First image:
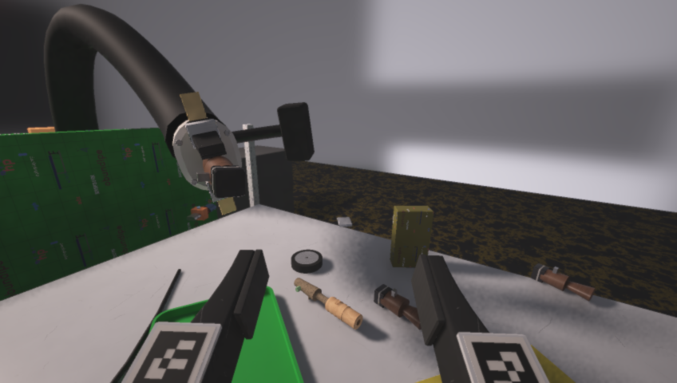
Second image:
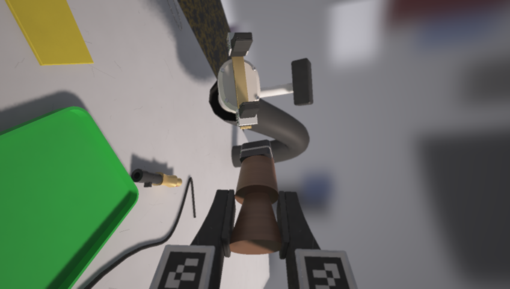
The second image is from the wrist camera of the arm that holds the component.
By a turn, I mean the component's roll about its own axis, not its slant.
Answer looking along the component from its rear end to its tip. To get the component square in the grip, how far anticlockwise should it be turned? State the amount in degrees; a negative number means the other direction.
-14.6
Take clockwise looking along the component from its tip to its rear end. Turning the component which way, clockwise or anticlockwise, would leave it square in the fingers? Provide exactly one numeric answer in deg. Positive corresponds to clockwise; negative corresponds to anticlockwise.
-14.6
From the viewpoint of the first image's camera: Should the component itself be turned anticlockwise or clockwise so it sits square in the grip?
anticlockwise
